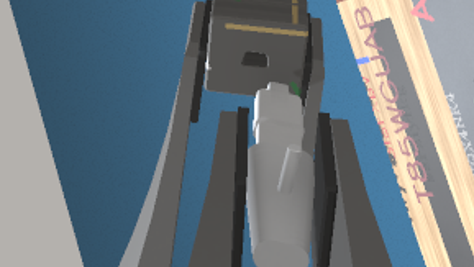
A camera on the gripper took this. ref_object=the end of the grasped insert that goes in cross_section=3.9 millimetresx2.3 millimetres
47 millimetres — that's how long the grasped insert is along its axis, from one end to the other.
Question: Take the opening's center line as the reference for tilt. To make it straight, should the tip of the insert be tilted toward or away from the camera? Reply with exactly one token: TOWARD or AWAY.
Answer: TOWARD
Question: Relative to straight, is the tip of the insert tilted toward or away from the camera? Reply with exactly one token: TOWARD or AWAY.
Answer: AWAY
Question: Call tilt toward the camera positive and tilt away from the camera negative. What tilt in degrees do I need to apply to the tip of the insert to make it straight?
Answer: +8°
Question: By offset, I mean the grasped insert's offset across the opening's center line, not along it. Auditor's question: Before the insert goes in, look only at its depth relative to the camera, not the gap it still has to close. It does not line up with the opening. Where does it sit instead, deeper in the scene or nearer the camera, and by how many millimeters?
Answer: Deeper in the scene, 4.7 mm
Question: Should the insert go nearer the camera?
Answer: Yes
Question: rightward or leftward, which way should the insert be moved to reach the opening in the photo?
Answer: leftward
